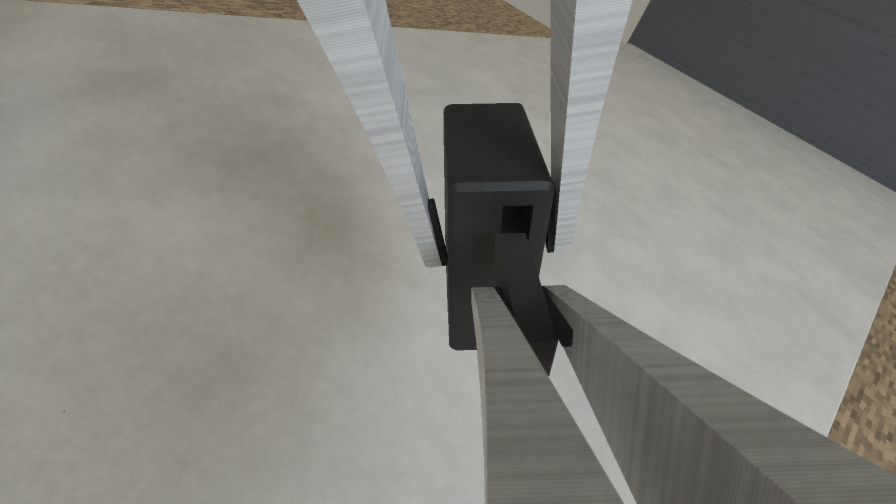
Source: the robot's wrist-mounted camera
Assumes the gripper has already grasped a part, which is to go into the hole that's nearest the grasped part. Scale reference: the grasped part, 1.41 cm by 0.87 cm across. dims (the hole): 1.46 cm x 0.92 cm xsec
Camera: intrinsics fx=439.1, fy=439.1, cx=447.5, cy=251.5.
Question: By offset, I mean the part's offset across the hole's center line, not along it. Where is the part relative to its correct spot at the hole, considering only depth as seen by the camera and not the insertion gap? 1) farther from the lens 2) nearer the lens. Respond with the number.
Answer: 1
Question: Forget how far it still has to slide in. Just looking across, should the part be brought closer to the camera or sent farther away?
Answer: closer
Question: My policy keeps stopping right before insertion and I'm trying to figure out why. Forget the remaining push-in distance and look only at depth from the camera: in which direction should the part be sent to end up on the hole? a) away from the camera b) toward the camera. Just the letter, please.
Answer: b
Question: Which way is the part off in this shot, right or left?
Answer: It's off to the left.
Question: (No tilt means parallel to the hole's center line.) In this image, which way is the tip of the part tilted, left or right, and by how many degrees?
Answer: Left, 2 degrees
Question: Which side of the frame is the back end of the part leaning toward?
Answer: Right
